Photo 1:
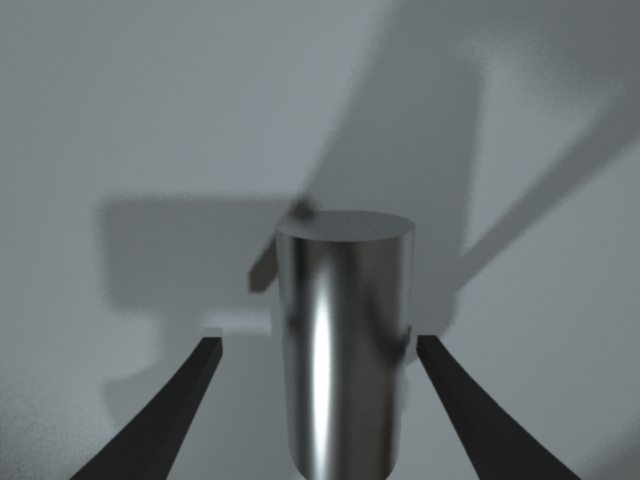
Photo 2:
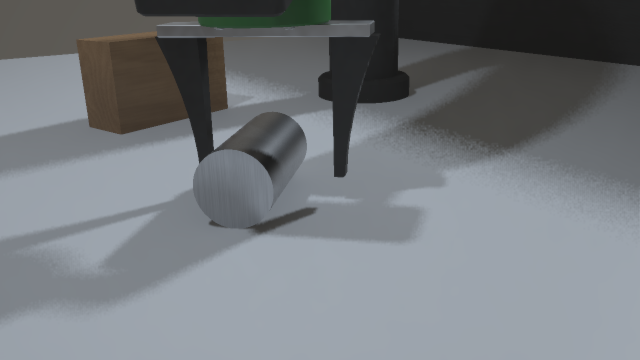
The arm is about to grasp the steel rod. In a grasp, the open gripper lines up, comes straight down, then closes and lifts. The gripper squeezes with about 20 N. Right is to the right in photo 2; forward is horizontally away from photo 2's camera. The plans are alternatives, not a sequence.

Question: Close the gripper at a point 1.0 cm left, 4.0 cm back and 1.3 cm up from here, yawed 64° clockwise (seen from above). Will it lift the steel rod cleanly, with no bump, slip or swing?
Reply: No

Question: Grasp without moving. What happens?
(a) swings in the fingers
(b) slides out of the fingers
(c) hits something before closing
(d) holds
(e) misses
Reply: d
